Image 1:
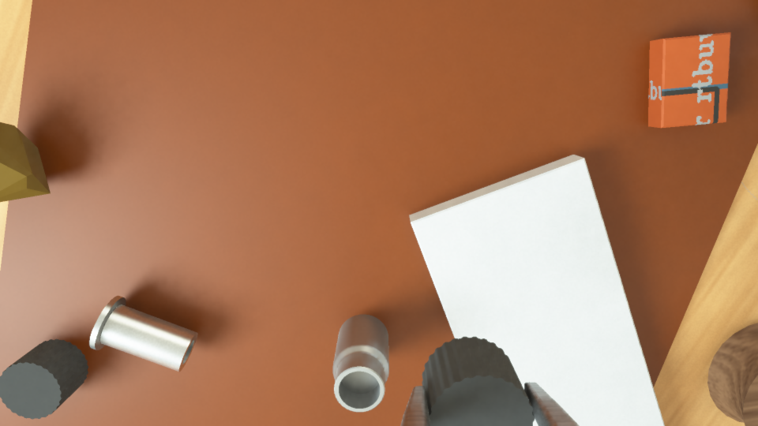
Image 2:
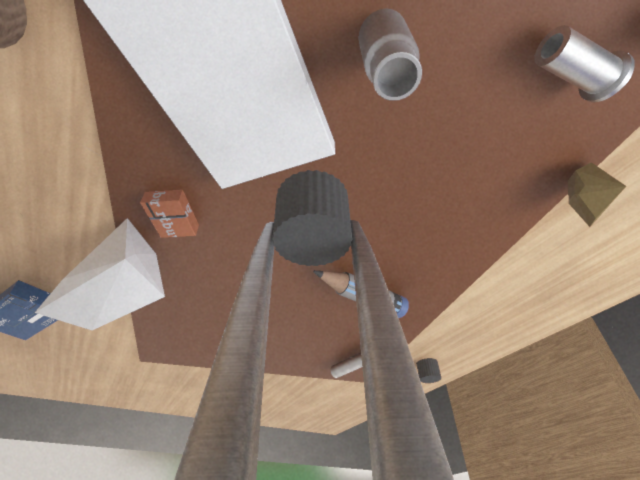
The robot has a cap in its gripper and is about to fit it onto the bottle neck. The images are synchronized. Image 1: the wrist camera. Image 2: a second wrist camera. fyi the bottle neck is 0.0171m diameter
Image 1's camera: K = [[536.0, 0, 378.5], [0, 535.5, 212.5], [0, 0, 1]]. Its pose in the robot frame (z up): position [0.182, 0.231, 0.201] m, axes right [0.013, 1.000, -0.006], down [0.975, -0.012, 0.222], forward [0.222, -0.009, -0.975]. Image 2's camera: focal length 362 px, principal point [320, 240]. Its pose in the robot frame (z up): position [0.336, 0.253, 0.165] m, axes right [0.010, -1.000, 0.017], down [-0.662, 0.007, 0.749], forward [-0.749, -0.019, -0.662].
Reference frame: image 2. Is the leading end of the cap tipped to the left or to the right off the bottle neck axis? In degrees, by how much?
0°

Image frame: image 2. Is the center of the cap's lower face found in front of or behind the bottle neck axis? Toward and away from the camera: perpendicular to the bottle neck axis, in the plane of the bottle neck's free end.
Behind

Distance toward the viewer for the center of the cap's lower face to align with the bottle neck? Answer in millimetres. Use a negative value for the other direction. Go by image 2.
17.6

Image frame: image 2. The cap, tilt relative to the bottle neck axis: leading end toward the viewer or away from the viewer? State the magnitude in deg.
0°

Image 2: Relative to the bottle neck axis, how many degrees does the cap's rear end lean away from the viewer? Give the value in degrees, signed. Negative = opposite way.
0
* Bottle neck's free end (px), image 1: [359, 390]
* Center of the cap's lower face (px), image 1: [467, 378]
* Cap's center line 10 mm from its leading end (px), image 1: [474, 400]
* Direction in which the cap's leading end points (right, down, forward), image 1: [0.01, -0.22, 0.98]
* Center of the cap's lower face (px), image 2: [312, 198]
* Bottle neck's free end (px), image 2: [397, 78]
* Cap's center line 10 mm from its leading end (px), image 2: [312, 220]
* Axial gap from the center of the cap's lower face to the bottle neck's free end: 35.5 mm
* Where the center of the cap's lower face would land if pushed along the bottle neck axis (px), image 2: [311, 138]
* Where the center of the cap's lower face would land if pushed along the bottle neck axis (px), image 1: [450, 321]
